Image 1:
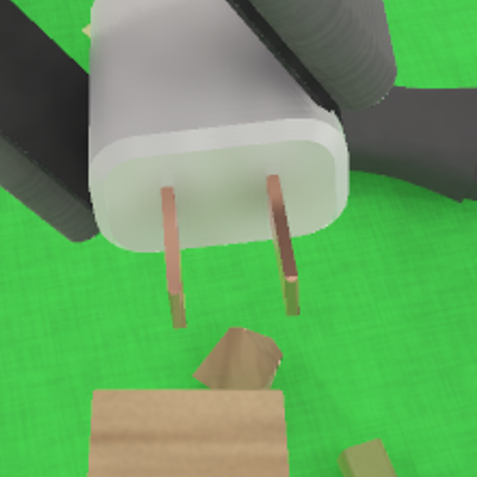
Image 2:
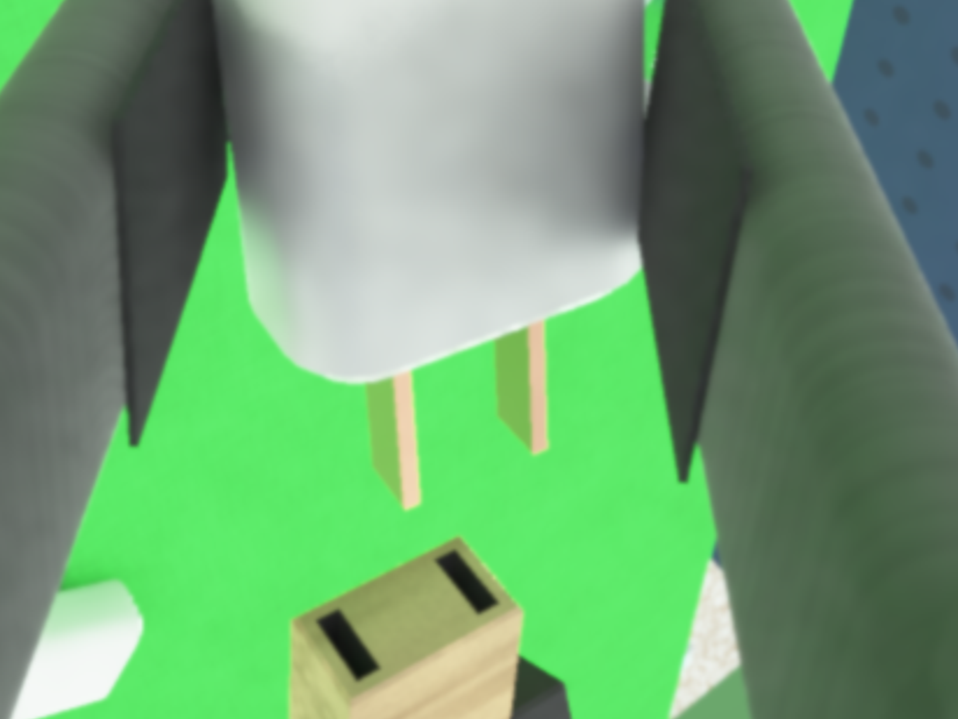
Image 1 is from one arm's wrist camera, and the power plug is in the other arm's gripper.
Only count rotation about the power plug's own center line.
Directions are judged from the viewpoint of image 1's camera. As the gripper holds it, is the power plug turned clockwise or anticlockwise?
Clockwise
